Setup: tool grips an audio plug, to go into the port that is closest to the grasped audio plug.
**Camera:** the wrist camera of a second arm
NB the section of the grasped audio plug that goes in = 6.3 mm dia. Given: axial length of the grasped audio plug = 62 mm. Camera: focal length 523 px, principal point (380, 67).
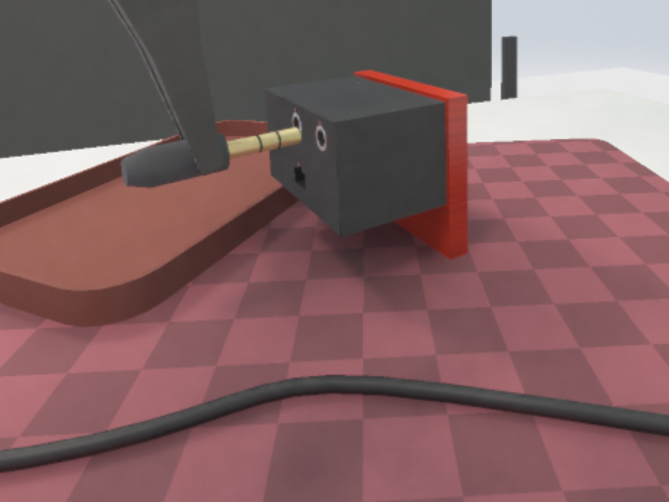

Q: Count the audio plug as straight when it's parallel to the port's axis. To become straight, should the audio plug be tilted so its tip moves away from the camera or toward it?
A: It should be tilted so its tip moves toward the camera.
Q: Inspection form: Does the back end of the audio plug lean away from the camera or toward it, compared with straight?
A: The back end leans 5° toward the camera.
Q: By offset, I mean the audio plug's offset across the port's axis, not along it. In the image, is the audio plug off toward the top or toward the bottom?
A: Top
